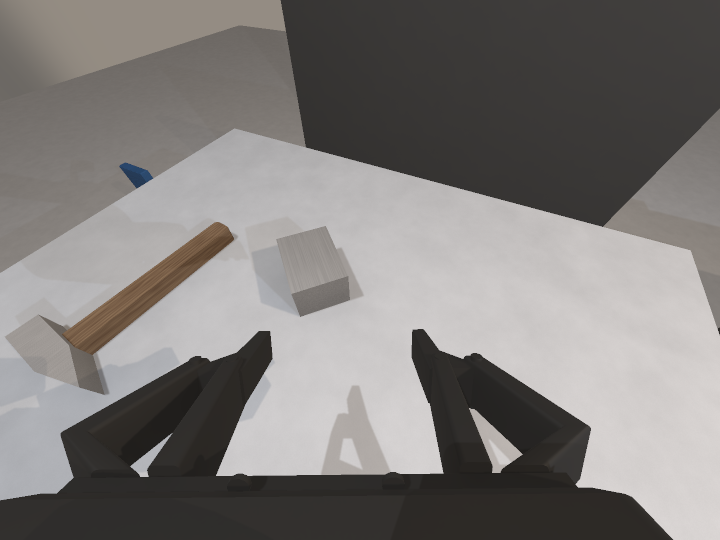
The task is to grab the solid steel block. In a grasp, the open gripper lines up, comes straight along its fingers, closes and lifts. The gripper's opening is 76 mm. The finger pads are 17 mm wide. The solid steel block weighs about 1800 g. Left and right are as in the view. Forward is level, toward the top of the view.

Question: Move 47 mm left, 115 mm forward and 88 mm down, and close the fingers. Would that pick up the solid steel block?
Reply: No.

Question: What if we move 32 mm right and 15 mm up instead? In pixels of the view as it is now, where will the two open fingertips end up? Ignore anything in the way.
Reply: (327, 333) and (480, 331)

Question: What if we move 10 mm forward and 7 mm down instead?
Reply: (278, 333) and (408, 332)

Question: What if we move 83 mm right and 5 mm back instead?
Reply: (426, 353) and (569, 352)

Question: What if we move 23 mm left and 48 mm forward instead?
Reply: (250, 273) and (367, 272)
